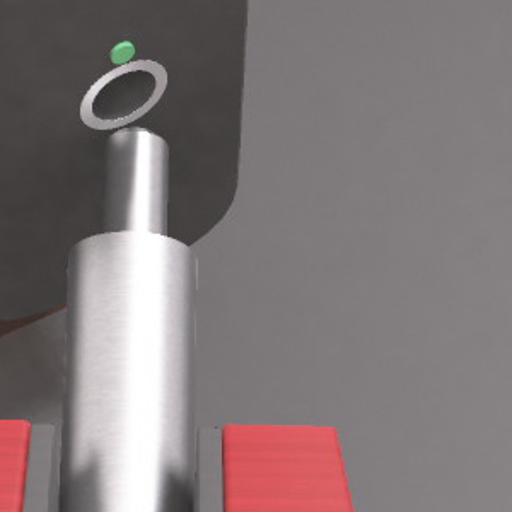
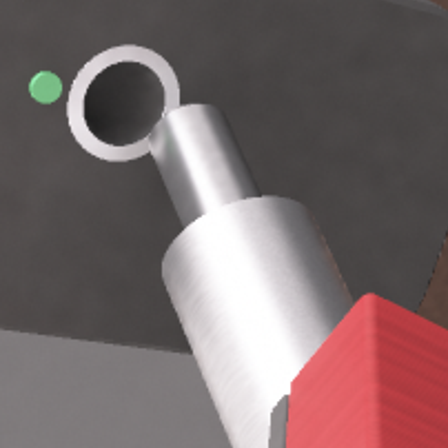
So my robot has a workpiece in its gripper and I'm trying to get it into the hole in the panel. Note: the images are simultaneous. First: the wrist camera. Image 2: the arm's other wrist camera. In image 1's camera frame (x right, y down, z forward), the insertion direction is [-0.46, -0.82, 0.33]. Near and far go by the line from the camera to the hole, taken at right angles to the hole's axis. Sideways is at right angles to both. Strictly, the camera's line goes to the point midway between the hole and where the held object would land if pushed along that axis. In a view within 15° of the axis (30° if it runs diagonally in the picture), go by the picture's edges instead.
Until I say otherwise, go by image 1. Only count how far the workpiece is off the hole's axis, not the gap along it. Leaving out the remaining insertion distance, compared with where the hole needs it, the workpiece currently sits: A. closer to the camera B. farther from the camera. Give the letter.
B

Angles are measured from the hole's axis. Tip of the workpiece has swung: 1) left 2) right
2

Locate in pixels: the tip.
(135, 138)

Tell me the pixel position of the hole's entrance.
(123, 95)

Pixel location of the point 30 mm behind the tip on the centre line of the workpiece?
(126, 483)

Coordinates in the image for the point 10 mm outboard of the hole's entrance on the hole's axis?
(179, 188)

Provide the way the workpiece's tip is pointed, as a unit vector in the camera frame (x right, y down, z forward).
[0.00, -0.96, 0.30]

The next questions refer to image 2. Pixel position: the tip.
(184, 123)

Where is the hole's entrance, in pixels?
(124, 103)

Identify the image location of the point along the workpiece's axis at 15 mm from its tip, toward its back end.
(261, 299)

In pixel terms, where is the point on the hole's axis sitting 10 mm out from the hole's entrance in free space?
(188, 154)

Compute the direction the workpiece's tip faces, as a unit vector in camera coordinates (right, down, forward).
[-0.39, -0.81, 0.43]

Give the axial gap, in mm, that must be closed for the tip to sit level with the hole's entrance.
2 mm

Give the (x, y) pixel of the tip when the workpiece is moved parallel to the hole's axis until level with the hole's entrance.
(171, 113)

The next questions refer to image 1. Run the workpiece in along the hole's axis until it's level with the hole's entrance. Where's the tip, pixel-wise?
(125, 121)

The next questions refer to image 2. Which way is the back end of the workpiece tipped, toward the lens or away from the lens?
Away from the lens

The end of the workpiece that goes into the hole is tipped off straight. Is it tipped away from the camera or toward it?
toward
